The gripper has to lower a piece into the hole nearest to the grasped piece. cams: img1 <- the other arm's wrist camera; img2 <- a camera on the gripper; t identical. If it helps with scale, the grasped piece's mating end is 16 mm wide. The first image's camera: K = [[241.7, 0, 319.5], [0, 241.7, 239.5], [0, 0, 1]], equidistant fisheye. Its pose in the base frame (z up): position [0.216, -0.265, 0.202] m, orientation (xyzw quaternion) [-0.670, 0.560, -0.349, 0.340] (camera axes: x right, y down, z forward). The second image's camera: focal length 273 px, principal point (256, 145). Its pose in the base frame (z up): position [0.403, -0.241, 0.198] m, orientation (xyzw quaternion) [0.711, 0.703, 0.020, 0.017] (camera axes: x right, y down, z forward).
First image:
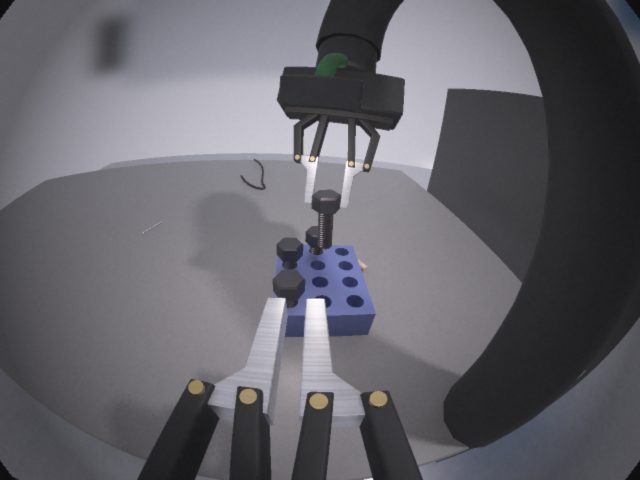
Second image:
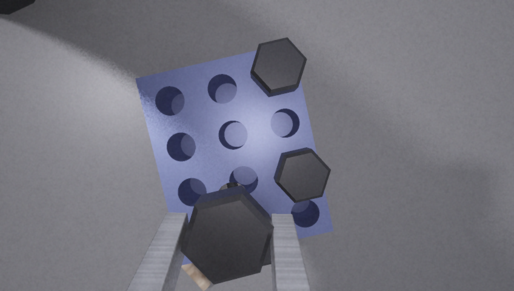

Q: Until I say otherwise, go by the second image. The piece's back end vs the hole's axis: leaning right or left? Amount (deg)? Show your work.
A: Tip at (232, 196)
50 mm back along its center line: (228, 229)
If it were straight, that would be at (219, 233)
The difference has a component of 9.4 px right
At about 3.02 px/mm, that's 9.4 / 3.02 = 3.1 mm
Its back end leans asin(3.1 / 50) = 4° that way, so its tip points left
Answer: Right, 4°
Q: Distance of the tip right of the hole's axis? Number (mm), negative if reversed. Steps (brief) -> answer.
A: Tip at (232, 196), hole at (243, 180)
Gap along the axis ≈ 25.0 mm
Pushed straight in, it lands at (235, 187)
Its miss has a component of 7.8 px left
Scale that way ≈ 1.65 px/mm
Offset = 7.8 / 1.65 = 4.7 mm
Answer: -4.7
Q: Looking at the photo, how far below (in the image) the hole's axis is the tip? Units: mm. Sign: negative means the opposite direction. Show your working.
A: Tip at (232, 196), hole at (243, 180)
Gap along the axis ≈ 25.0 mm
Pushed straight in, it lands at (235, 187)
Its miss has a component of 6.5 px down in the image
Scale that way ≈ 1.64 px/mm
Offset = 6.5 / 1.64 = 4.0 mm
Answer: 4.0
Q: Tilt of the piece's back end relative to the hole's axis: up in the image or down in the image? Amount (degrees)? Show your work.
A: Tip at (232, 196)
50 mm back along its center line: (228, 229)
If it were straight, that would be at (219, 233)
The difference has a component of 3.4 px up in the image
At about 2.97 px/mm, that's 3.4 / 2.97 = 1.1 mm
Its back end leans asin(1.1 / 50) = 1° that way, so its tip points down in the image
Answer: Up, 1°
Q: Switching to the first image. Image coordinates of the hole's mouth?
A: (318, 265)
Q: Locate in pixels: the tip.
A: (324, 245)
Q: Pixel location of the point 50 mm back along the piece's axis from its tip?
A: (326, 203)
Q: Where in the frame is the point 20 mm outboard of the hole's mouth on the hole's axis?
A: (319, 250)
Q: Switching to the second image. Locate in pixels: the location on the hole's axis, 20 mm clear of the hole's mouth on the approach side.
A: (242, 187)
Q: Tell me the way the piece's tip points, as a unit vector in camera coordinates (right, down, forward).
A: [-0.07, -0.03, 1.00]
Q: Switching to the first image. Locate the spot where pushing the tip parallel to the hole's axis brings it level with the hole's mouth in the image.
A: (322, 263)
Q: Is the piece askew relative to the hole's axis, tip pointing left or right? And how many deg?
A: Right, 4°
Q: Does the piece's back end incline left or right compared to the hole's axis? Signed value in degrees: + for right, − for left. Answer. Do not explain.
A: -4
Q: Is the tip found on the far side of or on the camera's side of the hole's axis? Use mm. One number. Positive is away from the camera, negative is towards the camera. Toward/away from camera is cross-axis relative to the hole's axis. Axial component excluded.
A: 3.6
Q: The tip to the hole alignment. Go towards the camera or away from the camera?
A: Towards
